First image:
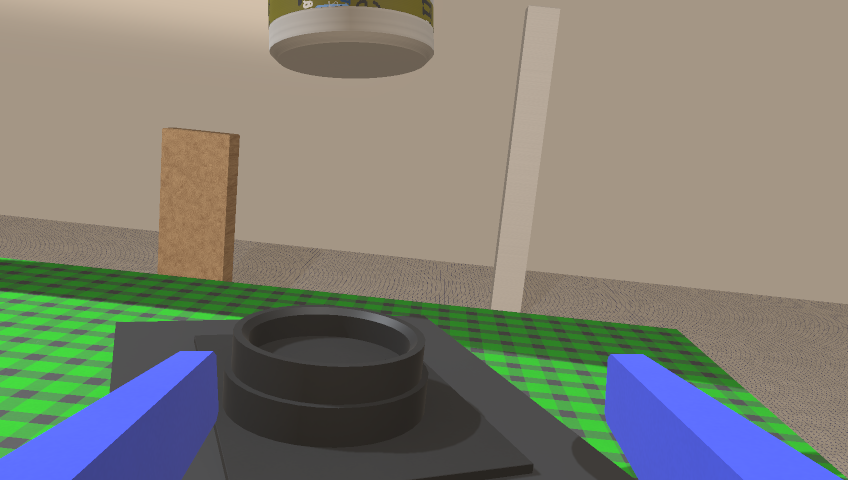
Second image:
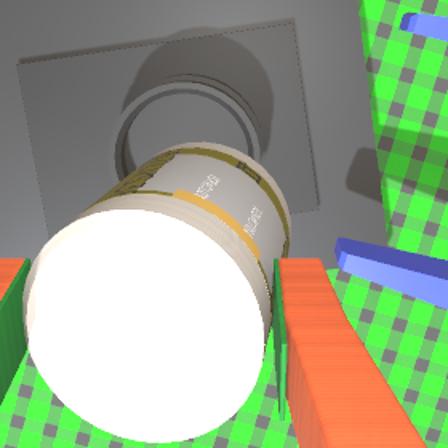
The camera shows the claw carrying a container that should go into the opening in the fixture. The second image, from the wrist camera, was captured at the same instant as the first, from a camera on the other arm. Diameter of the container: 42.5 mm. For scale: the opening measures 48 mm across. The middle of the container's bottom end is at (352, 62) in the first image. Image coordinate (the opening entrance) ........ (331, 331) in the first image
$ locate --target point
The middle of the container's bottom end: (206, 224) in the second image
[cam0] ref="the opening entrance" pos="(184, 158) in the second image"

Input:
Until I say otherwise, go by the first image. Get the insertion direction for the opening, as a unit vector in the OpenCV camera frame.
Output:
[-0.10, 0.98, 0.18]
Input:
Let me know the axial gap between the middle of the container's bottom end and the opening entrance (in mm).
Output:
77.7
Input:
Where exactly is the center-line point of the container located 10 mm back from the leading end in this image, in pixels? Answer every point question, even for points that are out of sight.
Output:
(352, 23)
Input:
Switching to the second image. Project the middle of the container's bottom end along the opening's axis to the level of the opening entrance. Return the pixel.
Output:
(217, 162)
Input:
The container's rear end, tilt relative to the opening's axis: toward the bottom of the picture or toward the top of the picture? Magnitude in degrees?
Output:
4° down
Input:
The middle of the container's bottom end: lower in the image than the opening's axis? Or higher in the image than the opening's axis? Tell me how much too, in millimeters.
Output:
1.8 mm lower
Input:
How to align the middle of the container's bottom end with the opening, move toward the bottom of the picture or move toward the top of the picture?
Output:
Up
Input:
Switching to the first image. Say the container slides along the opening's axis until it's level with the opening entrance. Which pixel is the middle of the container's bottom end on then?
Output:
(330, 345)
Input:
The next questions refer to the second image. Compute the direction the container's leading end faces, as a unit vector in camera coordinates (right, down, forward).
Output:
[0.18, -0.18, 0.97]
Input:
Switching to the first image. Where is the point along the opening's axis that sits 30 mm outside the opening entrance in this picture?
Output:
(339, 233)
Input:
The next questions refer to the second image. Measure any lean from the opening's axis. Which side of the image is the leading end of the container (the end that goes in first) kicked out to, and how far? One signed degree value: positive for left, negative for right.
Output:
-10°
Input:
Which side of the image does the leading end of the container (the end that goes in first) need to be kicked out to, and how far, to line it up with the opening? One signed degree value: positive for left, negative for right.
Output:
10°
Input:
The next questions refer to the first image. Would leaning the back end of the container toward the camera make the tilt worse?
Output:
No
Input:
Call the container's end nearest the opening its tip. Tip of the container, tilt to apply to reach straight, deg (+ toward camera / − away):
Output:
-9°
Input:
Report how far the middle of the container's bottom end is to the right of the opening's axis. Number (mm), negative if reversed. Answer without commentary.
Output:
-0.1
